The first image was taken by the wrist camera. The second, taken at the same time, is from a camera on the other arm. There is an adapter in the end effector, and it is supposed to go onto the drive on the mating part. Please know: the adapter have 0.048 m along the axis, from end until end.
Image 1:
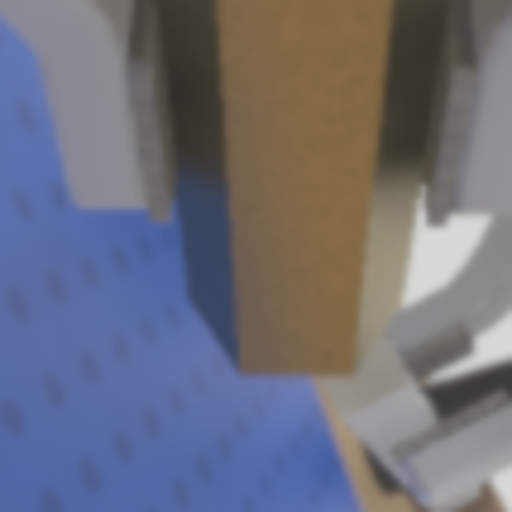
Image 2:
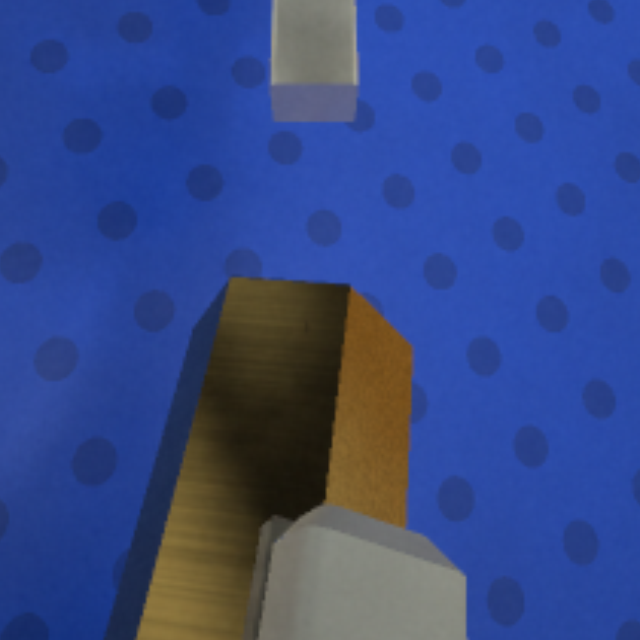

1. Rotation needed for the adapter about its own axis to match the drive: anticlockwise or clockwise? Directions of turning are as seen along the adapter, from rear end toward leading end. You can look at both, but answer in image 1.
clockwise

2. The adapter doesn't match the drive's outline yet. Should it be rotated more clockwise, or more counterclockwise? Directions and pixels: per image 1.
It should be rotated more clockwise.

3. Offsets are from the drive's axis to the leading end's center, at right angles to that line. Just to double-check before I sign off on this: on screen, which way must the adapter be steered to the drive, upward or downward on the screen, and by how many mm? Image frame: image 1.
Downward, 0.7 mm

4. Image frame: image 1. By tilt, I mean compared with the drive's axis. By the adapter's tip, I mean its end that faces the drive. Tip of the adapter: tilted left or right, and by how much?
Left by 14°

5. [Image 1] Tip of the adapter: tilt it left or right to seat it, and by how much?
Right by 14°

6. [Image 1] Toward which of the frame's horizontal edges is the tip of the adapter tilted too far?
Toward the bottom edge
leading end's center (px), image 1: (296, 300)
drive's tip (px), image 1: (358, 368)
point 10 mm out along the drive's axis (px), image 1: (340, 345)
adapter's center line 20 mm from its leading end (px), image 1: (298, 166)
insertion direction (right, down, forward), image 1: [0.24, 0.25, 0.94]
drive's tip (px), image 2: (313, 104)
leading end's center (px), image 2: (301, 334)
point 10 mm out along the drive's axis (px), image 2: (313, 189)
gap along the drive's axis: 24.3 mm
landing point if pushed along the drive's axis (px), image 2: (302, 107)
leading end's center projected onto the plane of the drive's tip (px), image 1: (346, 363)

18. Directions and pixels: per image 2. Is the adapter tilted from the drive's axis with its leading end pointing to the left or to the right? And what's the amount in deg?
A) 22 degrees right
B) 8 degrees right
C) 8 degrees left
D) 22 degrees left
B

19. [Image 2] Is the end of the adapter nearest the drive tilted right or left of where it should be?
right
